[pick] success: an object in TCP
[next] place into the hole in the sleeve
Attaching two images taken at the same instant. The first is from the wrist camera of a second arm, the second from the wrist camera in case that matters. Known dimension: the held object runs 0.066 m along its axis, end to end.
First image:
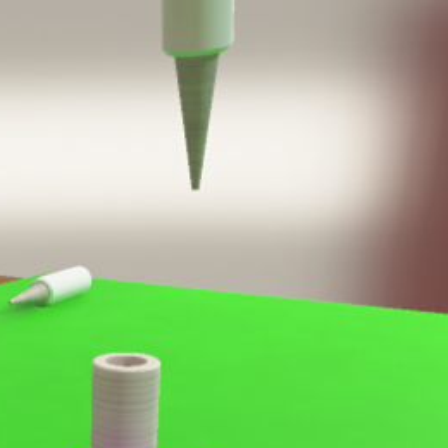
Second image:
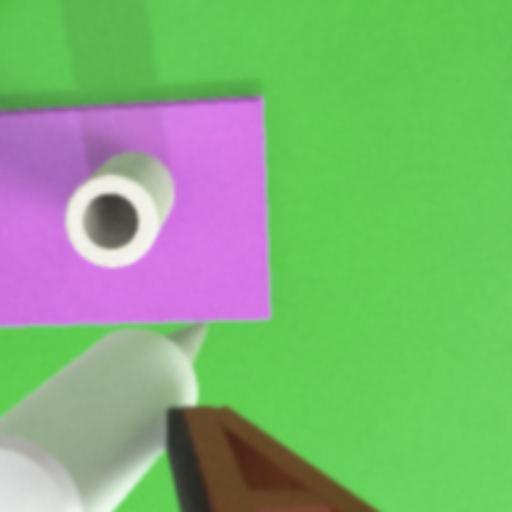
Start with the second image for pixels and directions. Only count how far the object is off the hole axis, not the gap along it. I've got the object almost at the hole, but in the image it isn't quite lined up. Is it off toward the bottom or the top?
bottom
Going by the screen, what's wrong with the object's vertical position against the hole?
It's low
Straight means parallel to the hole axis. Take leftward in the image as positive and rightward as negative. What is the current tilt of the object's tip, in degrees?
-11°
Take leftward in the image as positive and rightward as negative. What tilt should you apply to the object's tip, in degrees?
11°
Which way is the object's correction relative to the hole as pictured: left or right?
Left
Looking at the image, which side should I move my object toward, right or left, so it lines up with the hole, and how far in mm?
Left, 17.0 mm
